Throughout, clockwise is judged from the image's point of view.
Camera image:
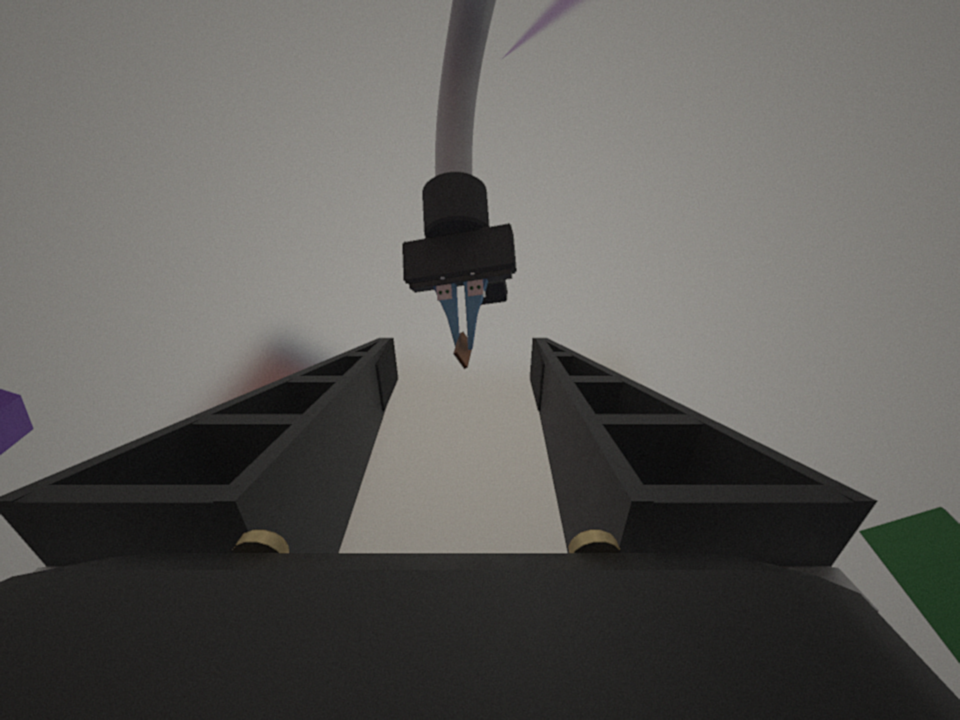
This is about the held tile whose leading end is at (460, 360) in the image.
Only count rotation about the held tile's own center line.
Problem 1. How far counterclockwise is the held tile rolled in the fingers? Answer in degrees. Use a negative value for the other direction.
+21
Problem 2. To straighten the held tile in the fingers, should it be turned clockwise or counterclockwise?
clockwise
